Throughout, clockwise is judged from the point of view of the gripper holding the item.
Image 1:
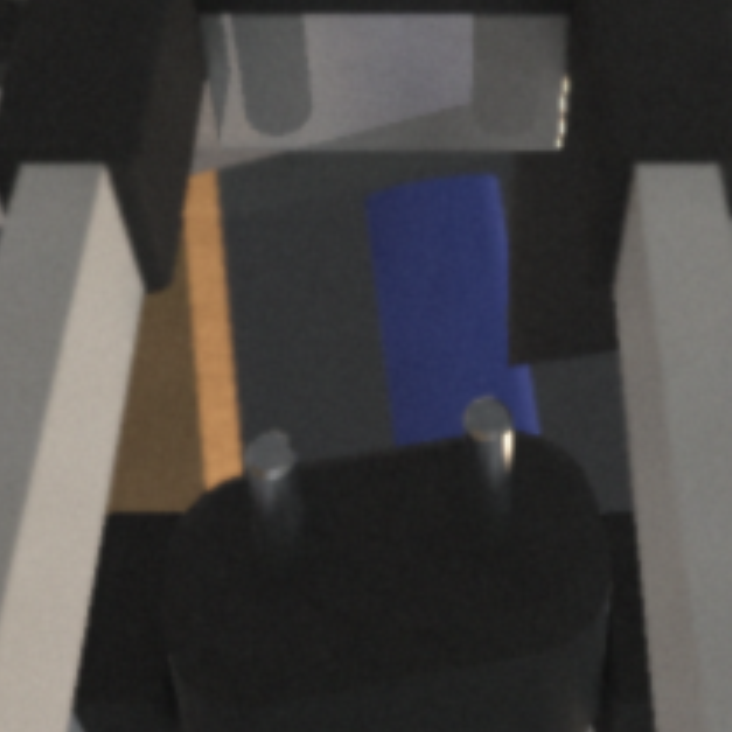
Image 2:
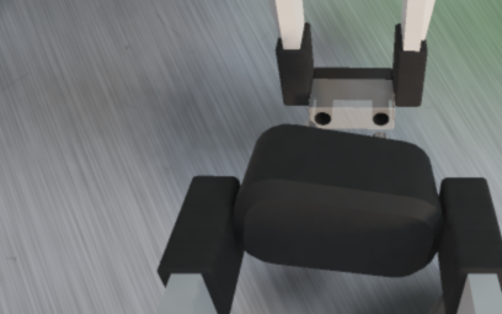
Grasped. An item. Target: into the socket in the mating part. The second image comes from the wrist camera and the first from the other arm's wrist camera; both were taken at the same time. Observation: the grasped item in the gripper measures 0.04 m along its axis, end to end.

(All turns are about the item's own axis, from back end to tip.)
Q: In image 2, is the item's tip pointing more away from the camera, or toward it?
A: Away
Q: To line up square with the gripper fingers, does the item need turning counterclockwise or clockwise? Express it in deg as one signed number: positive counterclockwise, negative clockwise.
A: 10.1
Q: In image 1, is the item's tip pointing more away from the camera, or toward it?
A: Toward
